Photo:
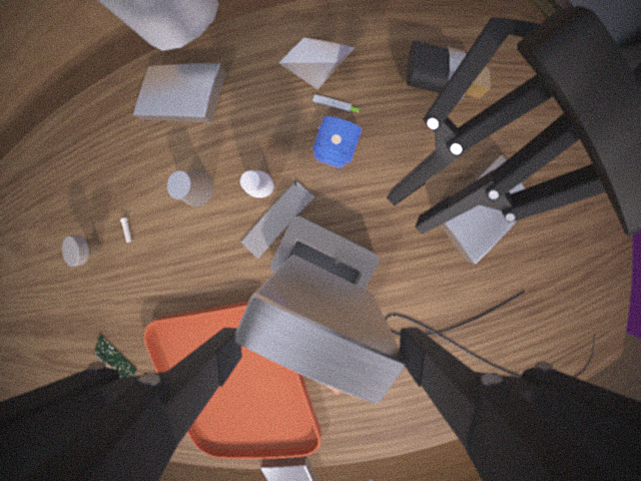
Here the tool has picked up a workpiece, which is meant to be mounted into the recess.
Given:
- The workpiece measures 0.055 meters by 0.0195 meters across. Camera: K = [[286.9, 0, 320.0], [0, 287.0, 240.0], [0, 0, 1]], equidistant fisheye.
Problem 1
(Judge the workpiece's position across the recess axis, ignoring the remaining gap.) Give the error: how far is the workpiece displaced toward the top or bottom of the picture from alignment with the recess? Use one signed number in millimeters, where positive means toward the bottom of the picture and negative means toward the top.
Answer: +2.5 mm
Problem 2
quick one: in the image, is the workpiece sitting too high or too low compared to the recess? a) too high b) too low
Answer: b
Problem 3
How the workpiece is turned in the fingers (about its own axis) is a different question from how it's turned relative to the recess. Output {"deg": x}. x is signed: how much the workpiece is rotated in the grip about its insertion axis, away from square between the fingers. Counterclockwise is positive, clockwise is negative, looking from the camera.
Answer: {"deg": -26}
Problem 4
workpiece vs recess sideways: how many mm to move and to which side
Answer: 4.1 mm, left
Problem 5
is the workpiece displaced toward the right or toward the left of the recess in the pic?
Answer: toward the right
